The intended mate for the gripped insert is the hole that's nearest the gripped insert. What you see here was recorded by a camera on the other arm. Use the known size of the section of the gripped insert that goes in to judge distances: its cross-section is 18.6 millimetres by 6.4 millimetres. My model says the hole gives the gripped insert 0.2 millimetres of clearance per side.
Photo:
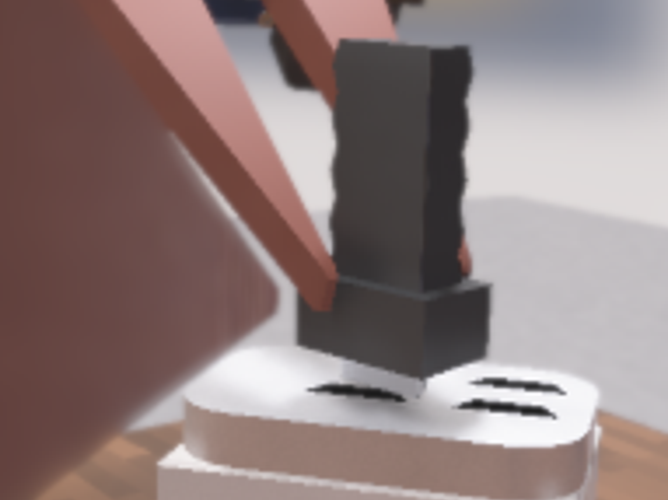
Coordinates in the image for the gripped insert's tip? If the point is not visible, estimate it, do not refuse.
[389, 384]
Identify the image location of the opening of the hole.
[359, 391]
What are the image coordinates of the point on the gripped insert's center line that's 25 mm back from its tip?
[395, 248]
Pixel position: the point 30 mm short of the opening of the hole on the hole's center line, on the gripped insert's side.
[365, 228]
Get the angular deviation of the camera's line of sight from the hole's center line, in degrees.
73
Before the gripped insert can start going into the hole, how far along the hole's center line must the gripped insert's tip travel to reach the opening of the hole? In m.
0.0019 m
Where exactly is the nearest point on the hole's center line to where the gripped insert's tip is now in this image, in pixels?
[359, 381]
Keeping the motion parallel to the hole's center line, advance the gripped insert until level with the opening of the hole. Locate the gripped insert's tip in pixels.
[389, 394]
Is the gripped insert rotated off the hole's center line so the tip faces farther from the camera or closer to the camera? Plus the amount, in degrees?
1° farther
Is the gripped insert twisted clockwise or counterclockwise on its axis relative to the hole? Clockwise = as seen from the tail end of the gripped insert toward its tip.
clockwise
